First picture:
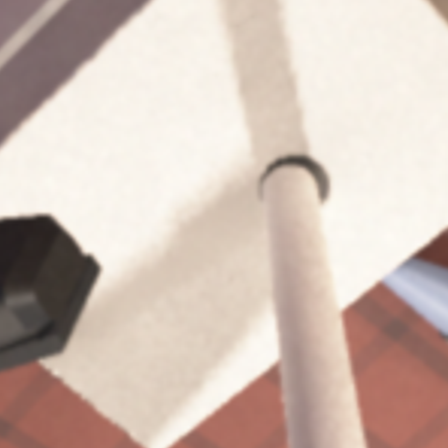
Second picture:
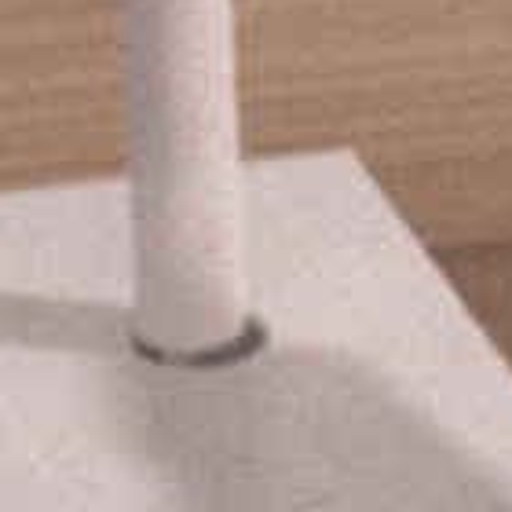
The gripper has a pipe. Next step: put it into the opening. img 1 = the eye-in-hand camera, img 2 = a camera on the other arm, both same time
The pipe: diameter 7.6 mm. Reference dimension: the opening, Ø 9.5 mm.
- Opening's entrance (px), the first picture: (295, 188)
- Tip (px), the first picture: (288, 191)
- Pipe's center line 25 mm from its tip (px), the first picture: (302, 284)
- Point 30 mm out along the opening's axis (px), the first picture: (312, 301)
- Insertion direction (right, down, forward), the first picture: [-0.01, -0.56, 0.83]
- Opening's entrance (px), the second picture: (198, 334)
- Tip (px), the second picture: (189, 326)
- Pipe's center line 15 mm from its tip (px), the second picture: (180, 124)
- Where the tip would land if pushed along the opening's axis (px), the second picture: (190, 339)
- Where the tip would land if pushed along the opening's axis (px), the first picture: (288, 187)

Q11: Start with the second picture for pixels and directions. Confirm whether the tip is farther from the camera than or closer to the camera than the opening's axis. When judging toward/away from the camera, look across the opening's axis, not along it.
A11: Closer

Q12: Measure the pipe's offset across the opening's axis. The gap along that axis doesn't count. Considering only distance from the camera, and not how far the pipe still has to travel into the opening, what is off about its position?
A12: It is too close to the camera

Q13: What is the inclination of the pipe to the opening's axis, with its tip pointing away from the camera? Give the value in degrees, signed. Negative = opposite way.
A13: 0

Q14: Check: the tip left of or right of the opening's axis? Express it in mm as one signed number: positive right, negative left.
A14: -0.5
